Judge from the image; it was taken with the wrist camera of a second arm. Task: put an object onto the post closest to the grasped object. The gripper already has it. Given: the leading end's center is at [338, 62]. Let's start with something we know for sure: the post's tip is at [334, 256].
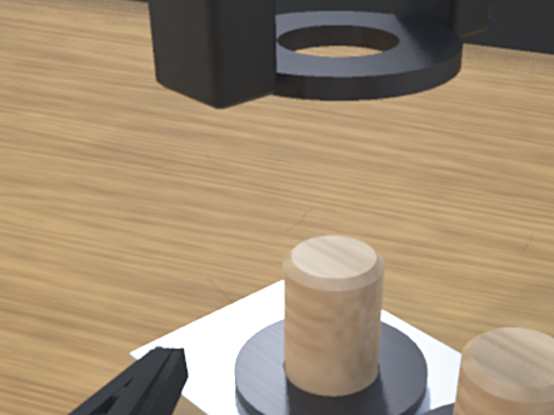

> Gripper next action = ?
It's lined up and straight, so slide it straight on.

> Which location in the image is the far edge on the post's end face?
[334, 235]

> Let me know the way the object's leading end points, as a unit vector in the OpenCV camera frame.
[-0.01, 0.84, 0.55]

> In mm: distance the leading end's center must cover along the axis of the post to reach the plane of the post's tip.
44 mm

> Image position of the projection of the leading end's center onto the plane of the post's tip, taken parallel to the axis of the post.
[333, 256]

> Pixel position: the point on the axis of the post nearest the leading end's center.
[338, 62]
